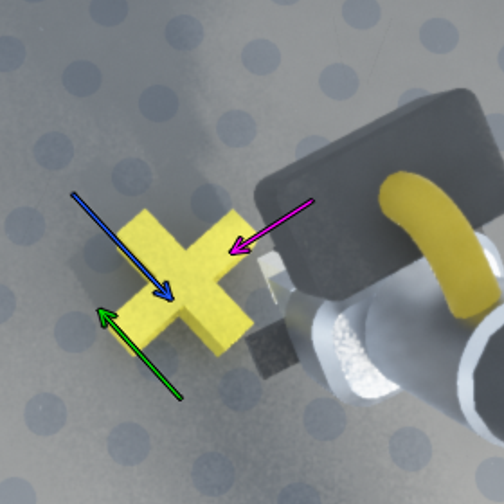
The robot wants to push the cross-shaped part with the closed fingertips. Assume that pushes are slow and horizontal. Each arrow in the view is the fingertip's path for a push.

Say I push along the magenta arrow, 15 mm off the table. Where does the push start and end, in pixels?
From (311, 201) to (232, 252)

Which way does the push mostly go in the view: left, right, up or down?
left

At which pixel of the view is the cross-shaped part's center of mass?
(182, 284)

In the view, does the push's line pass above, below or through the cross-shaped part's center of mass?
Through it

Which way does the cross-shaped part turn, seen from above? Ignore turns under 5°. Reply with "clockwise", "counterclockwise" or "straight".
straight
